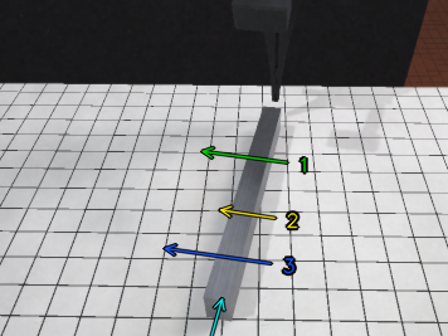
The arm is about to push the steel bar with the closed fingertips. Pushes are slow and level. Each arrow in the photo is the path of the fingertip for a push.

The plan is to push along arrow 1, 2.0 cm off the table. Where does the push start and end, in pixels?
From (287, 162) to (202, 151)

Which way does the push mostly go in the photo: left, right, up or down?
left

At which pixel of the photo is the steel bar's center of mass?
(250, 195)

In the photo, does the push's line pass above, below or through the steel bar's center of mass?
Above it

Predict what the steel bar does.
It slides, and turns counterclockwise by about 30° (seen from above).
